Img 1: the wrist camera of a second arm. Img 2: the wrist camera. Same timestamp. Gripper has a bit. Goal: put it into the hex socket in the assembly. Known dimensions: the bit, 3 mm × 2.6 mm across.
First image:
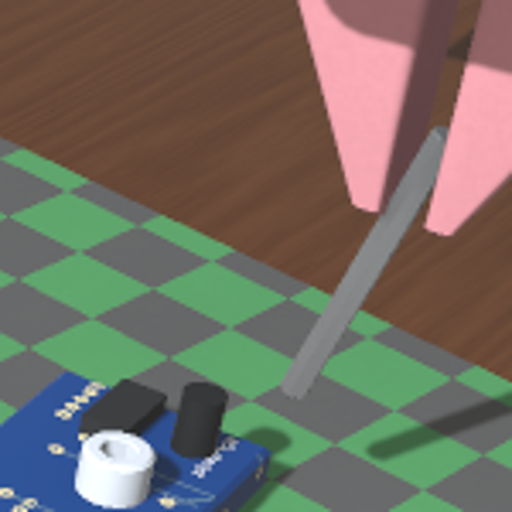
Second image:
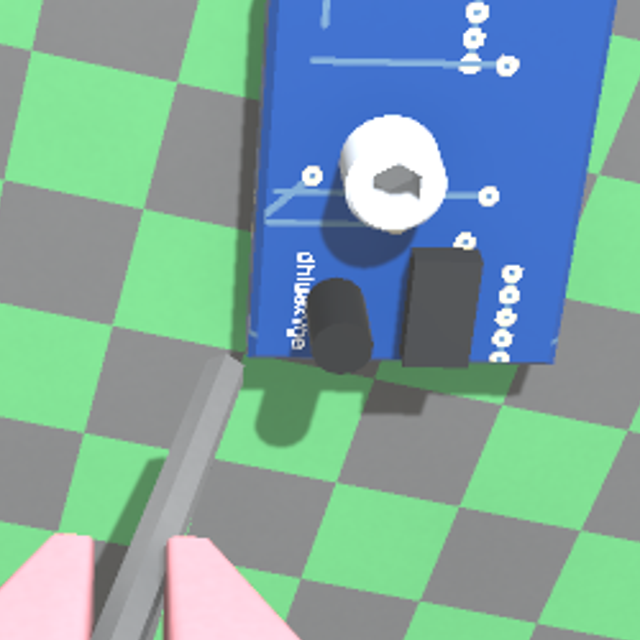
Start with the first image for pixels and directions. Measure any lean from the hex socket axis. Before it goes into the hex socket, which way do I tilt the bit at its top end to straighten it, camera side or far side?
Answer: Far side

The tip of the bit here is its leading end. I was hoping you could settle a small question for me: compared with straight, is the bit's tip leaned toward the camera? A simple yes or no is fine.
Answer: No

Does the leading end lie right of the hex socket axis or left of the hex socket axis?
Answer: right

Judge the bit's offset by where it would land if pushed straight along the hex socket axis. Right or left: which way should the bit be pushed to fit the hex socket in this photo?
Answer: It should be pushed to the left.

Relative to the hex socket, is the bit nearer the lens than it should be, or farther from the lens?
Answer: Farther

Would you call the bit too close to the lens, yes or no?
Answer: No
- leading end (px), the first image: (292, 391)
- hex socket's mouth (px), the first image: (119, 448)
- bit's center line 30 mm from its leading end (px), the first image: (444, 139)
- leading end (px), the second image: (225, 369)
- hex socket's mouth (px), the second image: (396, 189)
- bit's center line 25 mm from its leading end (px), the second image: (133, 602)
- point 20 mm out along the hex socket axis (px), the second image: (435, 343)
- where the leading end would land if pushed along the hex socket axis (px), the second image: (223, 325)
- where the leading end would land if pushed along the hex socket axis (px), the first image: (278, 442)
